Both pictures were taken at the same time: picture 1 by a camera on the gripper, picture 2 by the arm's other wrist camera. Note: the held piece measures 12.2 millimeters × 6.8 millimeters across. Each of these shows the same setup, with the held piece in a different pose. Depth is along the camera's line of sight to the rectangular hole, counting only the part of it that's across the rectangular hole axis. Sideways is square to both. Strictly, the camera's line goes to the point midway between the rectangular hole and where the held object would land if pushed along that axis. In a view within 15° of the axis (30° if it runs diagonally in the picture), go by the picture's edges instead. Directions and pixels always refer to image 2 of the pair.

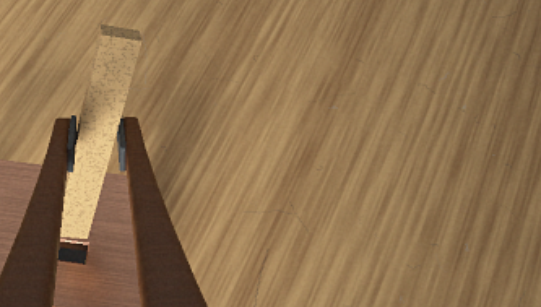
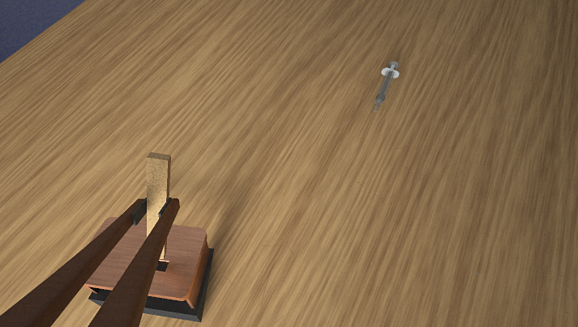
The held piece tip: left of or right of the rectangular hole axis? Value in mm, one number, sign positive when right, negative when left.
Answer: 1
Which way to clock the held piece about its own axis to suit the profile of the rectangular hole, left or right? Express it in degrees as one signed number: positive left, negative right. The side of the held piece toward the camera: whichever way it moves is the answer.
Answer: 8.6
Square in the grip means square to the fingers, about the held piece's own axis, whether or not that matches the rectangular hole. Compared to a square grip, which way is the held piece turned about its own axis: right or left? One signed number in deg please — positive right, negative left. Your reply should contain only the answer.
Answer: 1.5
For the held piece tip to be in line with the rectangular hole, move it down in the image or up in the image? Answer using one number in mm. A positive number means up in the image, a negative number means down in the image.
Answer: -3
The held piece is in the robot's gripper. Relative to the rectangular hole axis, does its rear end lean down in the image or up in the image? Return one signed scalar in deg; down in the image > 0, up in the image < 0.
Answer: -15.6
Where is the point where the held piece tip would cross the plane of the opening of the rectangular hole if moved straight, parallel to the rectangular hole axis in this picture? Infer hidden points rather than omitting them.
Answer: (161, 260)
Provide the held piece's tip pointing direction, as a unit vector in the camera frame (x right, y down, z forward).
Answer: [-0.21, 0.87, 0.44]
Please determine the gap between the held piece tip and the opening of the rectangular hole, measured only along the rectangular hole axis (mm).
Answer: 12 mm

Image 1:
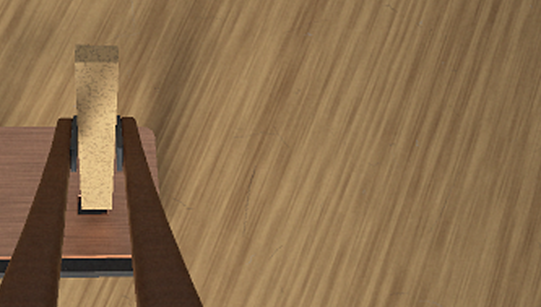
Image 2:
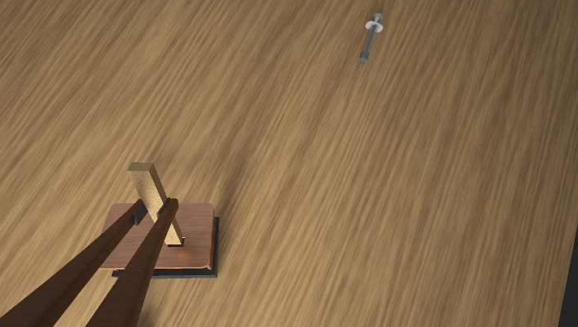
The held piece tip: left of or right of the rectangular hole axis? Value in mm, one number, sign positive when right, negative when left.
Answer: 2
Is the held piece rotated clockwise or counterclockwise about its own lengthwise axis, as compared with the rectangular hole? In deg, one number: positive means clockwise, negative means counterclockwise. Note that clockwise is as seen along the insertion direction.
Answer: 0.5
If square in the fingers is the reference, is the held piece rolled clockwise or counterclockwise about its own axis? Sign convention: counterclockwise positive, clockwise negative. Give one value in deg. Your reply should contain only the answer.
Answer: -0.5
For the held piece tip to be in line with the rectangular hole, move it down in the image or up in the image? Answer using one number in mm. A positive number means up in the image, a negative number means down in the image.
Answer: 1
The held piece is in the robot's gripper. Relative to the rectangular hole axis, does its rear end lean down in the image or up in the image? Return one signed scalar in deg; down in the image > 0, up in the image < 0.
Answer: -12.5
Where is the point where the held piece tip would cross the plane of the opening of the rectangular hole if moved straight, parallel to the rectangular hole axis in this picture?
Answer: (177, 243)
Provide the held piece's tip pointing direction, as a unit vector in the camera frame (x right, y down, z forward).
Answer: [-0.02, 0.74, 0.68]
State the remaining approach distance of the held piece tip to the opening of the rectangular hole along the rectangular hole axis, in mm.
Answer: Hard to tell from this far: about 0 to 22 mm. A closer look would help.

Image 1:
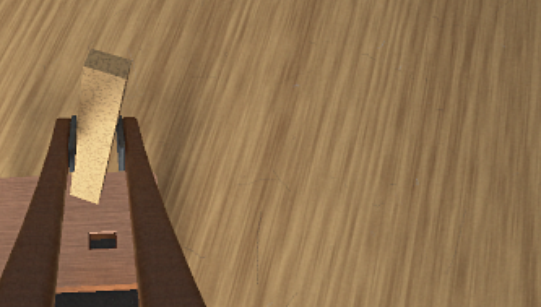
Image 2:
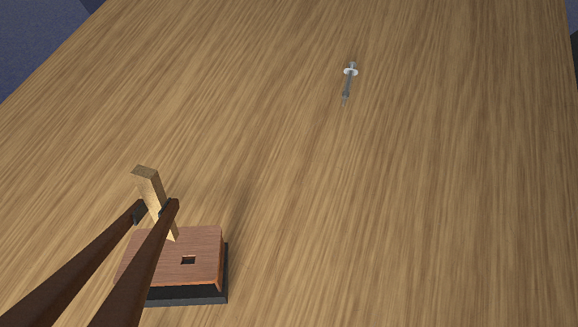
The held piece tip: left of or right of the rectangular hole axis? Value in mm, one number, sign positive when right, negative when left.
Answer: -2
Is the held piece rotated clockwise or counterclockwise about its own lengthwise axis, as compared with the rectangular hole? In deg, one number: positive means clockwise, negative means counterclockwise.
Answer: 17.6
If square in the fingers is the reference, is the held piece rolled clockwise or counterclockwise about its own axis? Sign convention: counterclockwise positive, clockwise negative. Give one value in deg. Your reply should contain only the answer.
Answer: -17.6
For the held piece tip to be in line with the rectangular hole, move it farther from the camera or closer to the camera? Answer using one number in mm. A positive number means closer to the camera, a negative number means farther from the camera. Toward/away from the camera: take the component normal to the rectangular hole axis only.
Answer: 4
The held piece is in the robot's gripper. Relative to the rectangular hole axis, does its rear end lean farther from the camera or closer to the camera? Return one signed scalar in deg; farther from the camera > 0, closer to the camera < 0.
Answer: -9.9
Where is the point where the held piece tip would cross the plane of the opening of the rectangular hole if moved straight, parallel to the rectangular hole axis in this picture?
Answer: (184, 258)
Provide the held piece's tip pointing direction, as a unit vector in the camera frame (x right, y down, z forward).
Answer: [-0.11, 0.67, 0.73]
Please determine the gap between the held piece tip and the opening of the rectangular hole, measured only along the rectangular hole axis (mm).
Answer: 45 mm

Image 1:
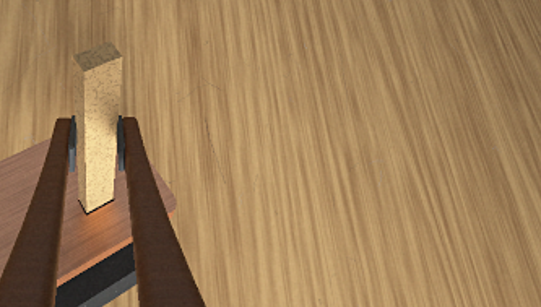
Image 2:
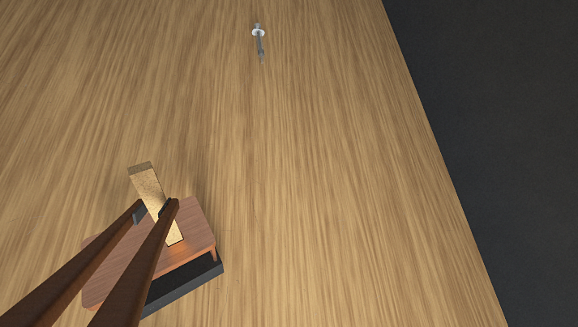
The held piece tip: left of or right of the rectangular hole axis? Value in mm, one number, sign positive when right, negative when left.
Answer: 0
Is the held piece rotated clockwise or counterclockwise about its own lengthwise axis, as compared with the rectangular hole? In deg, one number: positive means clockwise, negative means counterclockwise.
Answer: 0.0
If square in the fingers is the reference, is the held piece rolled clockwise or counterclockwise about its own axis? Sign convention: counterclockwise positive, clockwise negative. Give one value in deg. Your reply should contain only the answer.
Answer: 28.6
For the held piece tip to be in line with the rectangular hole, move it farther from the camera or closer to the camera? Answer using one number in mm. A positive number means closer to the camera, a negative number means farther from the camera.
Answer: 0
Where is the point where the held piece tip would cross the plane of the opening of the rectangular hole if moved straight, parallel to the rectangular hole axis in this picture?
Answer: (174, 239)
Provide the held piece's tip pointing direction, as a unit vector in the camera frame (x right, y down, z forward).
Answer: [-0.03, 0.72, 0.69]
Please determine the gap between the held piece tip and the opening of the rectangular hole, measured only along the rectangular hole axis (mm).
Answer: 0 mm
